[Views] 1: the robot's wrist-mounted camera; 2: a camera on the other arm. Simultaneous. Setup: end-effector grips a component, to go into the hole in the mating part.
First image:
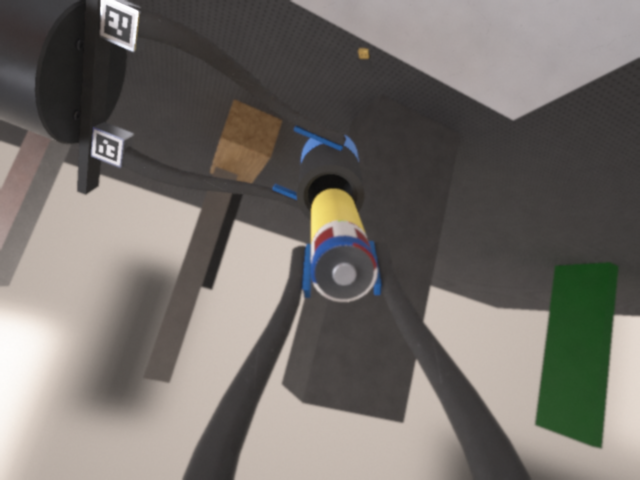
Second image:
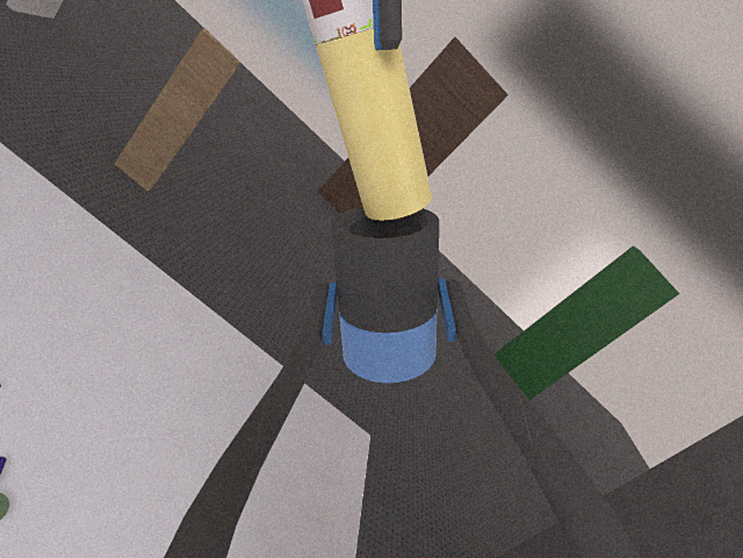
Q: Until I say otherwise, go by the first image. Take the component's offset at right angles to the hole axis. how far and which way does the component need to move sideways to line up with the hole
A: 1 mm left

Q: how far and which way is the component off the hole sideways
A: 1 mm right

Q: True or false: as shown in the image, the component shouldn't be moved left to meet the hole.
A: False

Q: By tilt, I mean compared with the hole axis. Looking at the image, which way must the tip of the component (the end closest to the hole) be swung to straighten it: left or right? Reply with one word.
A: right

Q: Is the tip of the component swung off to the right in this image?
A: No.

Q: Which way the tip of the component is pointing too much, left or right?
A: It points too much to the left.

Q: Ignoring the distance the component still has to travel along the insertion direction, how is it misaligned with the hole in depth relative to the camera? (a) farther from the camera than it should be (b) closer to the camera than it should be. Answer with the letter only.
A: a

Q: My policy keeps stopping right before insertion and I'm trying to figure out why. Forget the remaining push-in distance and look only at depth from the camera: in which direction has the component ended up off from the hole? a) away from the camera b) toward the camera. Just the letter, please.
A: a

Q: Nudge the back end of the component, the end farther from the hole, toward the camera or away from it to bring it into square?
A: Away from it
